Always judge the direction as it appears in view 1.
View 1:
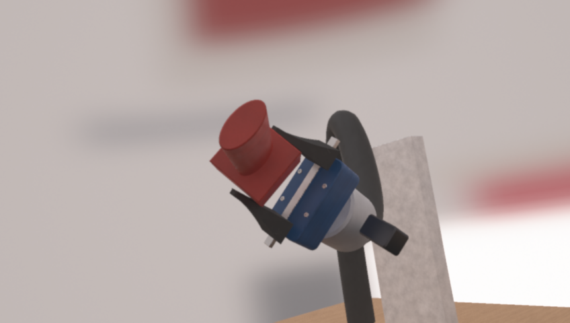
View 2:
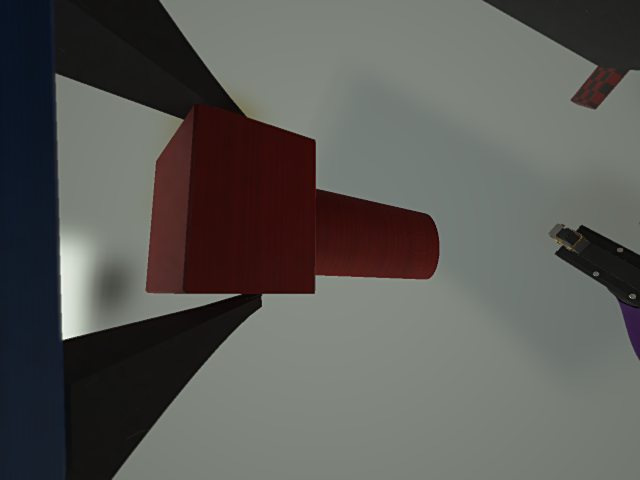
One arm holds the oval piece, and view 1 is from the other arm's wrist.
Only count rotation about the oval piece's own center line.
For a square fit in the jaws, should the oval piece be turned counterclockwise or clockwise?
Counterclockwise
